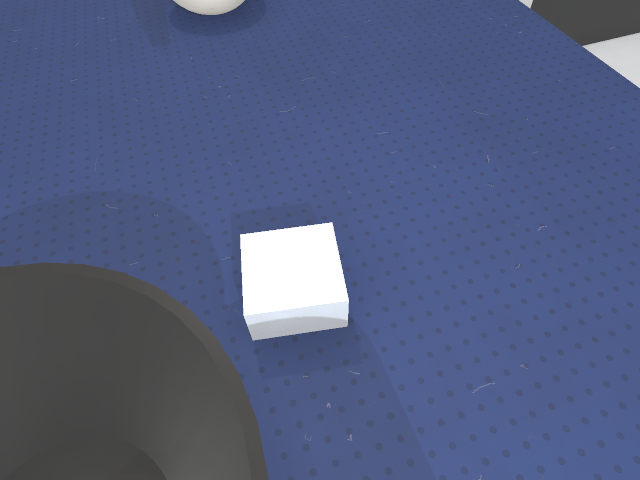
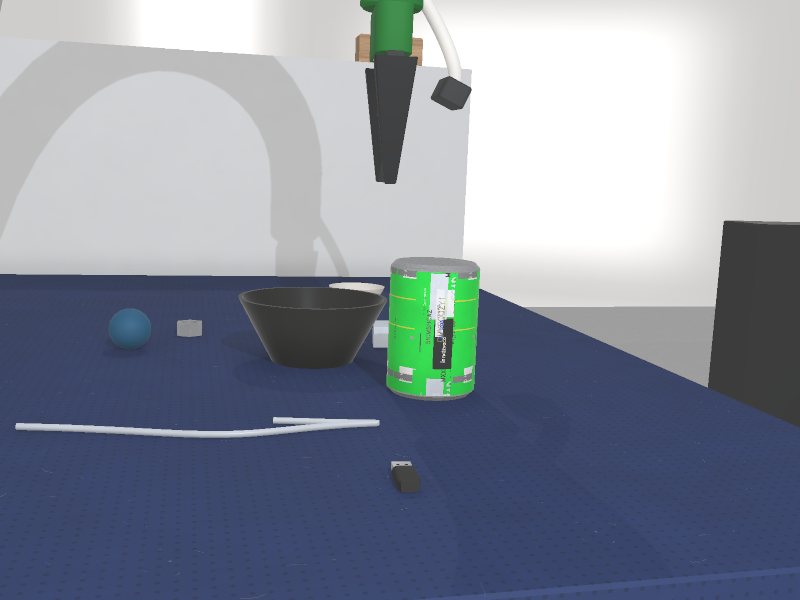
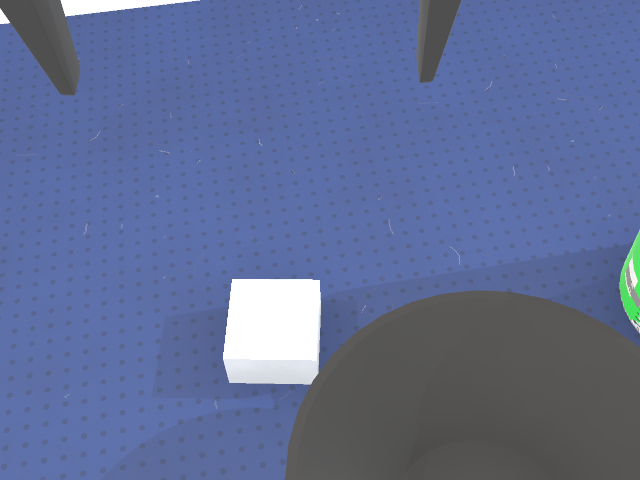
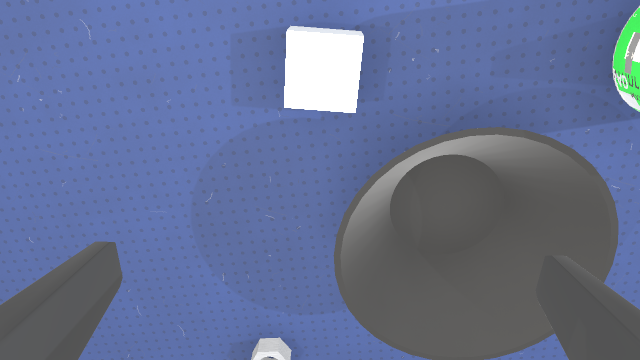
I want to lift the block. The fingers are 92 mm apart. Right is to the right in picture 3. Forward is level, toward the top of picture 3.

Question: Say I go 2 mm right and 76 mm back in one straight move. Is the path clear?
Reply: Yes
